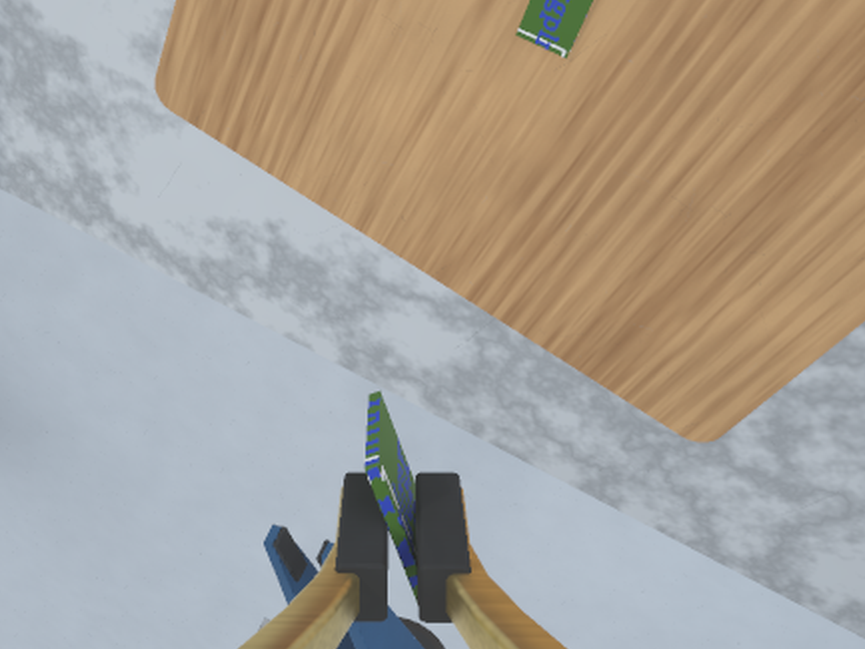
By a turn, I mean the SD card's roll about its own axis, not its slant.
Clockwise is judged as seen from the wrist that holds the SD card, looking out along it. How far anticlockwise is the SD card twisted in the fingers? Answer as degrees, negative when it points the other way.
19
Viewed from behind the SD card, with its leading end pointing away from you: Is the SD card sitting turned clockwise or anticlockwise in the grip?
Anticlockwise
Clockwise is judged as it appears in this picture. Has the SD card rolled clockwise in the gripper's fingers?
No
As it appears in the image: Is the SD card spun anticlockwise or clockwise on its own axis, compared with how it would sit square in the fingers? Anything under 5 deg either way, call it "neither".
Anticlockwise
